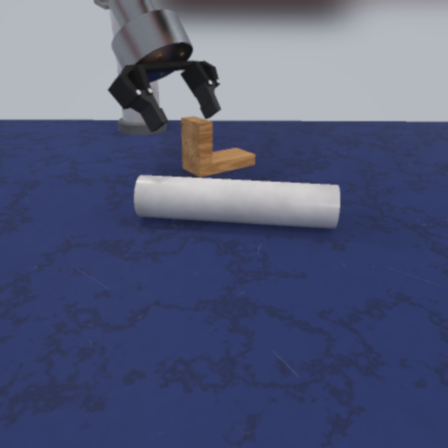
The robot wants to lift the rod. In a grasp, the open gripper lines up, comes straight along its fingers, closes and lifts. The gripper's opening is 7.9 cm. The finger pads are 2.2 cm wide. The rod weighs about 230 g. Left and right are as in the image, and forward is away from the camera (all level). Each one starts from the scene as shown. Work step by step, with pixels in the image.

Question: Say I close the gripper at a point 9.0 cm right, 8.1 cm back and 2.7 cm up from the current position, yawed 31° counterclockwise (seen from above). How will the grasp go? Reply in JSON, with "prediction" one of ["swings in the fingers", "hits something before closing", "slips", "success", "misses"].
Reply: Open fingertips: [282, 117] and [280, 102]
Their height above the table: 10.9 cm
Way in: clear.
Between the pads: nothing. They close 7.5 cm short of it.
Answer: {"prediction": "misses"}

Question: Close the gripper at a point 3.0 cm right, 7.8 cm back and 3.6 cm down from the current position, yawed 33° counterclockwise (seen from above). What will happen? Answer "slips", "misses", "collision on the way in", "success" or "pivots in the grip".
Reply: Open fingertips: [210, 189] and [218, 162]
Their height above the table: 4.7 cm
Way in: clear.
The fingers overlap it by 0.1 cm from their tips.
They meet a corner or a slope.
That's too steep for friction to hold.
Answer: slips

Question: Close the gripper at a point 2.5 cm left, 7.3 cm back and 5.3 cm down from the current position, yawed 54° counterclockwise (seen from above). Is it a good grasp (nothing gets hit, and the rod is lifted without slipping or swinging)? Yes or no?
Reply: Open fingertips: [152, 176] and [165, 203]
Their height above the table: 3.0 cm
Way in: clear.
The fingers overlap it by 2.0 cm from their tips.
Width at the pads: 4.5 cm
Once gripped, the pads press on it about 25° from head-on.
Weight: about 230 g
Center of mass: [235, 201]
That's more twist than the pads can resist.
Answer: No

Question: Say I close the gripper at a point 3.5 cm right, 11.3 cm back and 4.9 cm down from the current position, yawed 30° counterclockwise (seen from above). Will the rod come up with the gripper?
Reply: Open fingertips: [211, 220] and [224, 186]
Their height above the table: 3.4 cm
Way in: a finger hits the rod at [207, 178].
Answer: No.

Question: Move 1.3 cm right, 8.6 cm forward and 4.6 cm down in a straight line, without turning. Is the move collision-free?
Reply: Path of the gripper's tip: [188, 120] to [204, 141]
Height above the table: 8.2 cm to 3.7 cm
After 1.8 cm, a finger hits the stepped block at [211, 121].
Answer: No.

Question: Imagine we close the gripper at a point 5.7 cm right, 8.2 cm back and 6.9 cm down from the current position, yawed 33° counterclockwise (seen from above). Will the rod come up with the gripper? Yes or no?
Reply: Open fingertips: [239, 225] and [242, 193]
Their height above the table: 1.4 cm
Way in: clear.
The fingers overlap it by 4.2 cm from their tips.
Width at the pads: 4.2 cm
Once gripped, the pads press on it head-on.
Weight: about 230 g
Center of mass: [235, 201]
The pads can hold that.
Answer: Yes

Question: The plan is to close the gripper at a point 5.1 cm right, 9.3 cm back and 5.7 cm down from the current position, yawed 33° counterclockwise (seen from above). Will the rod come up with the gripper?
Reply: Open fingertips: [233, 219] and [237, 187]
Their height above the table: 2.5 cm
Way in: clear.
The fingers overlap it by 2.8 cm from their tips.
Width at the pads: 4.1 cm
Once gripped, the pads press on it head-on.
Weight: about 230 g
Center of mass: [235, 201]
The pads can hold that.
Answer: Yes.

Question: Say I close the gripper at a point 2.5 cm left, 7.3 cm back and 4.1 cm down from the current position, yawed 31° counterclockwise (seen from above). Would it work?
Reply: Open fingertips: [146, 192] and [167, 165]
Their height above the table: 4.2 cm
Way in: clear.
The fingers overlap it by 0.8 cm from their tips.
They meet a corner or a slope.
That's too steep for friction to hold.
Answer: No
